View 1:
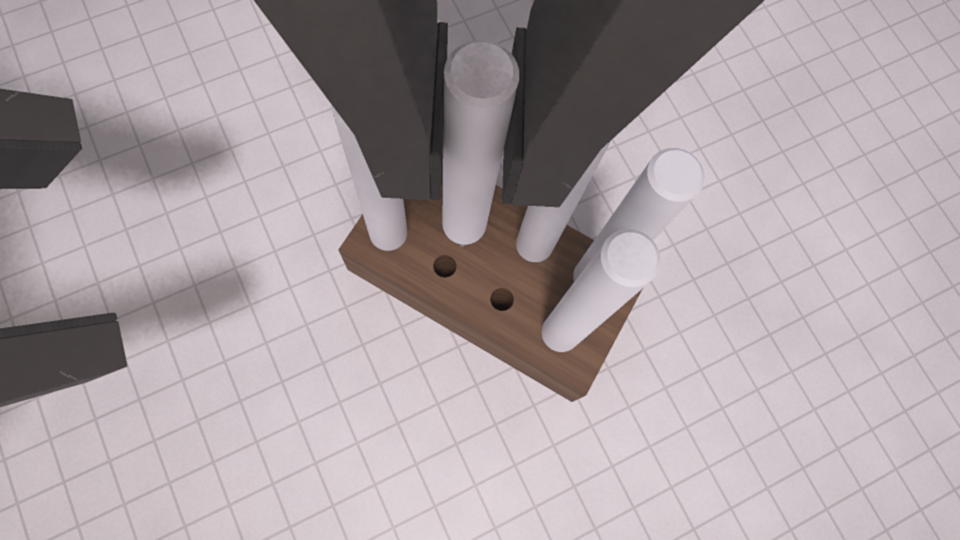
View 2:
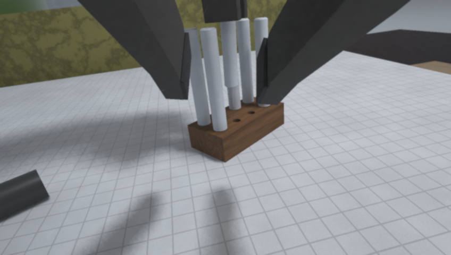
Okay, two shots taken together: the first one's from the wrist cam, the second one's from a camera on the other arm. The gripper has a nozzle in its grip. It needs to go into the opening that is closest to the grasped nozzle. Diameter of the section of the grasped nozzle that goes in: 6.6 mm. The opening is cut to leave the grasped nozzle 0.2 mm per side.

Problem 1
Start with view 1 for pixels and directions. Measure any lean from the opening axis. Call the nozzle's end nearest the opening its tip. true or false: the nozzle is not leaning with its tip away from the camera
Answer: false
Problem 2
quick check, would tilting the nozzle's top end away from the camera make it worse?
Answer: no
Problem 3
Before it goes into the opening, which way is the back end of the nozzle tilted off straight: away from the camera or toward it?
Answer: The back end is tilted 2.4° toward the camera.
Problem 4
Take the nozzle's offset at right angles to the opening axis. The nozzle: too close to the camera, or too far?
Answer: Too far
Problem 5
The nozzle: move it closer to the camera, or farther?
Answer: Closer
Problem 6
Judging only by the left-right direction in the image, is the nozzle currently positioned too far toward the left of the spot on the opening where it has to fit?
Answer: No
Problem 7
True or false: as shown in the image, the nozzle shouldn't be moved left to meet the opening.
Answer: False
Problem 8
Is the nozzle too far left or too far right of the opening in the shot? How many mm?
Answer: Right, 4.5 mm
